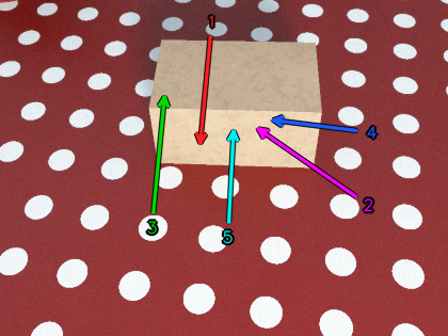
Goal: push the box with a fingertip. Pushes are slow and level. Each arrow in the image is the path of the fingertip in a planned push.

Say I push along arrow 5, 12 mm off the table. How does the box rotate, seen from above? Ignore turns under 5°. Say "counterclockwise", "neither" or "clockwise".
neither
